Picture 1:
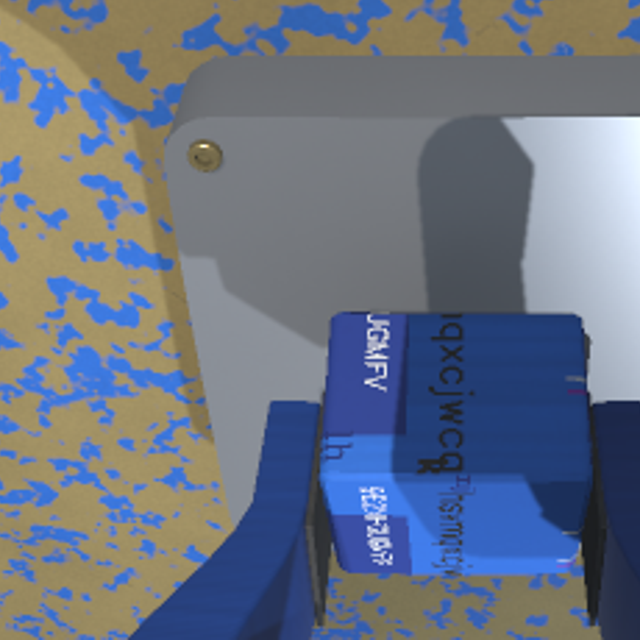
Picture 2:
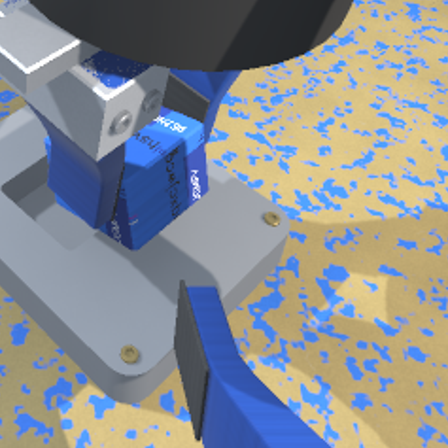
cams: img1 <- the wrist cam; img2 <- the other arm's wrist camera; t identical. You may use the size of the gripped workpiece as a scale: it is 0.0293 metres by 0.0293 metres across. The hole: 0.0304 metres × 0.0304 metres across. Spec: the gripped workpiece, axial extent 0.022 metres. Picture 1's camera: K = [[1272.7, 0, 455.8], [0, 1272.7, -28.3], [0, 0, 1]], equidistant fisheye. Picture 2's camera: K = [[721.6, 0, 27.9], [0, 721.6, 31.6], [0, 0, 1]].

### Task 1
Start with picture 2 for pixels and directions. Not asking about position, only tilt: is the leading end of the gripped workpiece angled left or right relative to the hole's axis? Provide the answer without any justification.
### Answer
right
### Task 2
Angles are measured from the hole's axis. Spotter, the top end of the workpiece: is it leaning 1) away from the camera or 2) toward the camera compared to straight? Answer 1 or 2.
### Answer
1
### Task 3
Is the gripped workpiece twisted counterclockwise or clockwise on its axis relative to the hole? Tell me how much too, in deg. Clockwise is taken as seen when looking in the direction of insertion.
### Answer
clockwise, 0.1°
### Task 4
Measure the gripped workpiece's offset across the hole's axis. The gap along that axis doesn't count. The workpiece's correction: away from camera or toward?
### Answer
Away from the camera.
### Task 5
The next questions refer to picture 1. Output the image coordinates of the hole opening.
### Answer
[477, 406]
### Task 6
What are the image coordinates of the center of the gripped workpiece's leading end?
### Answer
[456, 372]
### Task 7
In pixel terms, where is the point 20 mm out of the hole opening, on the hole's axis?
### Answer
[479, 518]
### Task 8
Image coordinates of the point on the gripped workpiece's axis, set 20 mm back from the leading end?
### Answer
[456, 518]
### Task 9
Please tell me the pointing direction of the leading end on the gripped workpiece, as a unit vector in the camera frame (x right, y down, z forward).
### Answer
[0.00, -0.67, 0.74]
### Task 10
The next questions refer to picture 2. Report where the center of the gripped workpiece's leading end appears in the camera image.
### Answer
[131, 197]
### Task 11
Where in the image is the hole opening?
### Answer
[71, 190]
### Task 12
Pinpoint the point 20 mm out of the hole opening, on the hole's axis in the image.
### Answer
[72, 141]
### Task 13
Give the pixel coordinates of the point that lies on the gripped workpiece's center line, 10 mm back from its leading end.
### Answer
[127, 167]
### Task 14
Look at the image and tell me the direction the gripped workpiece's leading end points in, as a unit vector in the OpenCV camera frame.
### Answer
[0.18, 0.88, 0.44]
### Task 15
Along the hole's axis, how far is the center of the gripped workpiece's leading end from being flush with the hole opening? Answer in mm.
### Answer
11.9 mm
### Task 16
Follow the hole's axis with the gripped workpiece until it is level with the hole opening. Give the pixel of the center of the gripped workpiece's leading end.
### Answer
[129, 226]
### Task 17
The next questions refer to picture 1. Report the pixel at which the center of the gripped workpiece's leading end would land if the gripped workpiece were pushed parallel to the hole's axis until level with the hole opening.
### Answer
[456, 307]
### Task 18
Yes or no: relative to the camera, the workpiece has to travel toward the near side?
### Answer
No
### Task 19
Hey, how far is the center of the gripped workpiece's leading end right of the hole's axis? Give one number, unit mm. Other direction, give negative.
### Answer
-2.7
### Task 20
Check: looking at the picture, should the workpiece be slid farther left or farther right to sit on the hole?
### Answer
Farther right
